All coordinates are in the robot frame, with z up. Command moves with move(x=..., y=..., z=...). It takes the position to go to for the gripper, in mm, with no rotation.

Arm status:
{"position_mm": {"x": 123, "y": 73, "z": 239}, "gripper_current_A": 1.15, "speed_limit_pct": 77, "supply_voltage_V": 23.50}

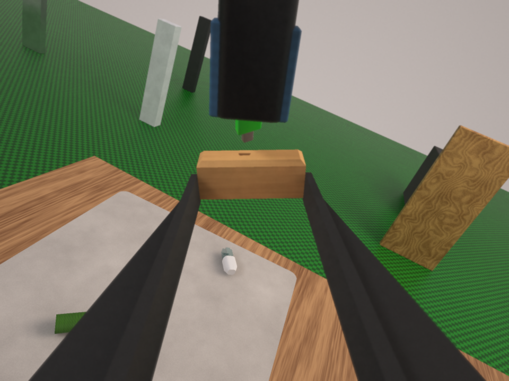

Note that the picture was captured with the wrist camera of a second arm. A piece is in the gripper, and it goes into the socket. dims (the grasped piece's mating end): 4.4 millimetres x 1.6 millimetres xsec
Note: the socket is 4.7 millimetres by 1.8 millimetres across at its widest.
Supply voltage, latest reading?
23.50 V

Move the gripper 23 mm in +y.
move(x=123, y=96, z=239)
